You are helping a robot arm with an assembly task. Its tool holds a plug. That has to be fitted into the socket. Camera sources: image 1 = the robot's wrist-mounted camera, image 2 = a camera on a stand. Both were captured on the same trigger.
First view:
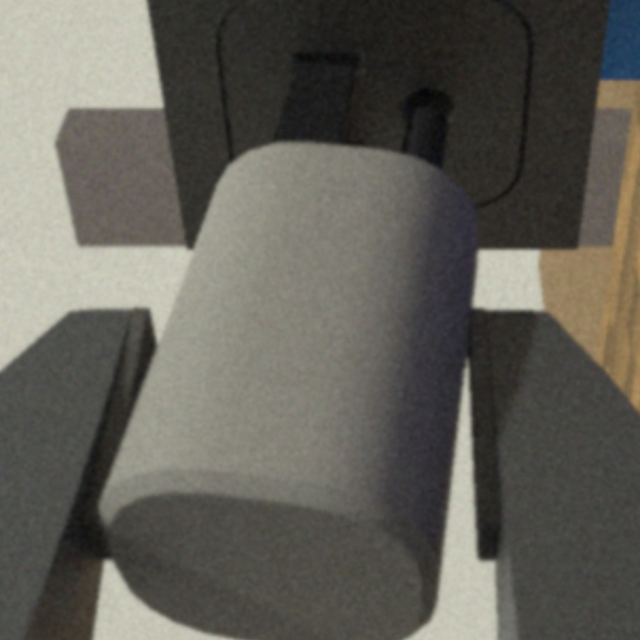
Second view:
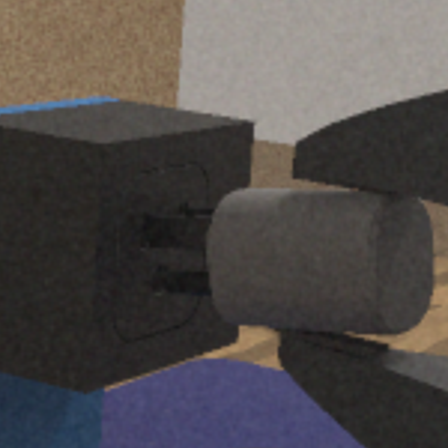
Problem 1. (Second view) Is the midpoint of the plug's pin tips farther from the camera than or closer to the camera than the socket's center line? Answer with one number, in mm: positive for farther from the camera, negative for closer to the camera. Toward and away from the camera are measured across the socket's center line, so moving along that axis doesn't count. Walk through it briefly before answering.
The second view: tip at (168, 252), socket at (162, 251)
The first view: tip at (376, 115), socket at (376, 109)
Let g be the gap along the axis, d the offset away from the second view's camera, and s the offset downward in the second view
s ≈ 0.0 mm
In the second view it looks 1.3 mm out along the axis: 0.84 g + 0.54 d = 1.3
In the first view it looks 0.8 mm out along the axis: 0.64 g - 0.75 d + 0.16 s = 0.8
Solving: g = 1.4 mm, d = 0.2 mm
Answer: +0.2

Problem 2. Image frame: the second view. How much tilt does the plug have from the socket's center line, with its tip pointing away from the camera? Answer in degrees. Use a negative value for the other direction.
+4
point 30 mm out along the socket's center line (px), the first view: (369, 316)
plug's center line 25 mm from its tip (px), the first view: (335, 288)
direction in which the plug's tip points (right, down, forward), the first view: [0.13, -0.63, 0.77]
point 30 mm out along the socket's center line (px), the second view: (291, 277)
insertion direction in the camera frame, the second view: [-0.87, -0.14, 0.47]
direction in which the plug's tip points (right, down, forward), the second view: [-0.86, -0.01, 0.51]
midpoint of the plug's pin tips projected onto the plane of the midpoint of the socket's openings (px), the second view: (163, 251)
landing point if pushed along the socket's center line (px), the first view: (376, 107)
